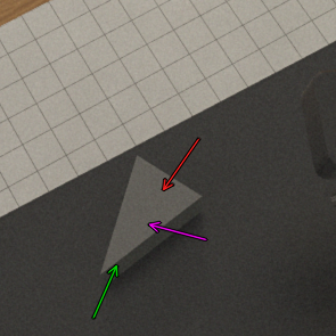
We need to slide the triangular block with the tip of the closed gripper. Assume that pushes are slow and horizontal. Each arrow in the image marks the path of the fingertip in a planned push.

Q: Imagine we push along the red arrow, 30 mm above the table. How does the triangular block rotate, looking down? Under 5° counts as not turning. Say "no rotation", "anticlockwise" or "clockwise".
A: no rotation
